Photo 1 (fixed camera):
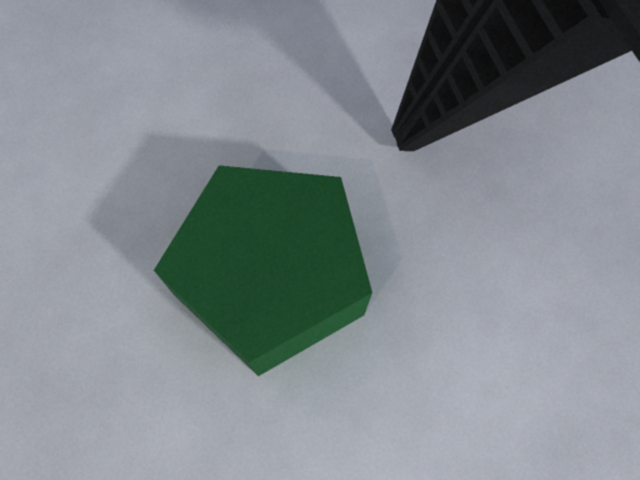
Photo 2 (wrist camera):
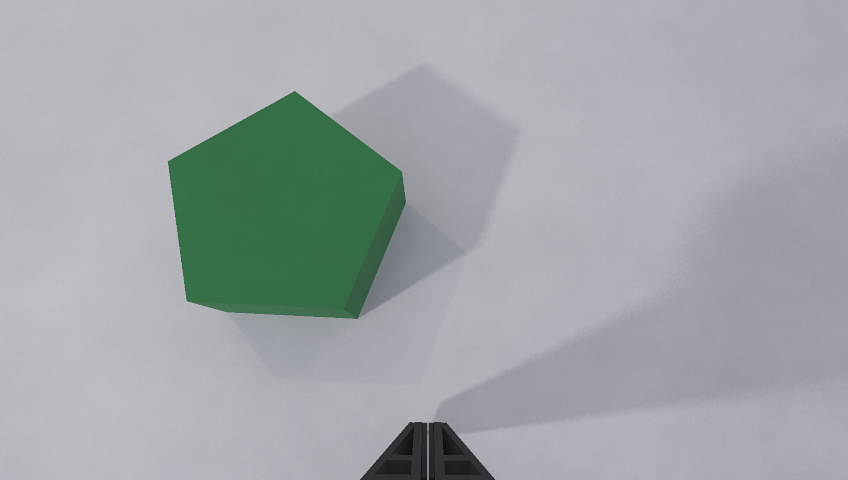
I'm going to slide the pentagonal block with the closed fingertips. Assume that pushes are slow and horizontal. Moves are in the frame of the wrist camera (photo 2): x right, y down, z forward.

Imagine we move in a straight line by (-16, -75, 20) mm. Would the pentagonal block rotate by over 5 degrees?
Yes

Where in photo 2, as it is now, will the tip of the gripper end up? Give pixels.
(381, 194)

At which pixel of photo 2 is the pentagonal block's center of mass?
(291, 216)
